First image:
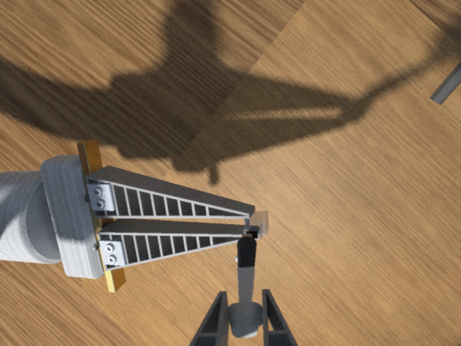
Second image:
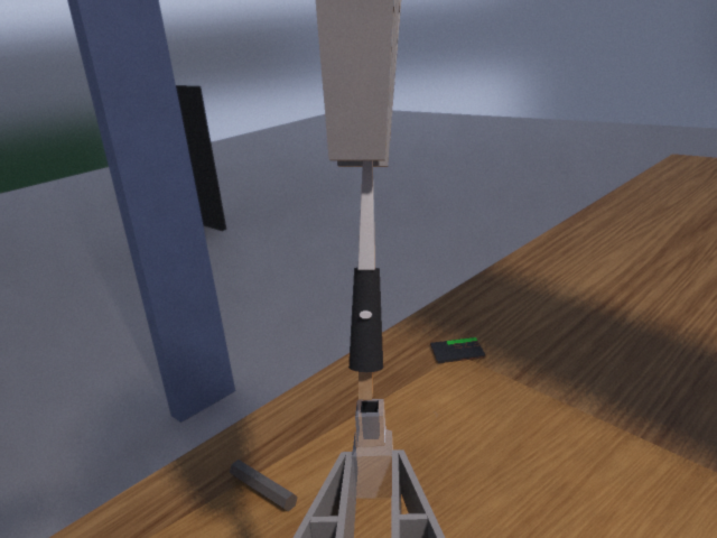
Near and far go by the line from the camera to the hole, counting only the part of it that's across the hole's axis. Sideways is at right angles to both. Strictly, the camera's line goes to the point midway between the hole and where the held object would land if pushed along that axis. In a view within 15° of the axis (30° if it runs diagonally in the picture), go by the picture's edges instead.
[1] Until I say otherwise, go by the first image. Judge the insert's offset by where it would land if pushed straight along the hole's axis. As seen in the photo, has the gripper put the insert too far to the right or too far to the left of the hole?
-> It has put it too far to the left.
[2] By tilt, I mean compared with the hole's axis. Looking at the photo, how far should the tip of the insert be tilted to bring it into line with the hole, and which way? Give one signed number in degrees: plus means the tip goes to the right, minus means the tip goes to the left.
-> 11°
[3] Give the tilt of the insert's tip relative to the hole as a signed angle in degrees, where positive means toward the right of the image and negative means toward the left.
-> -11°
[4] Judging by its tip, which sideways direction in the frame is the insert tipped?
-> Left
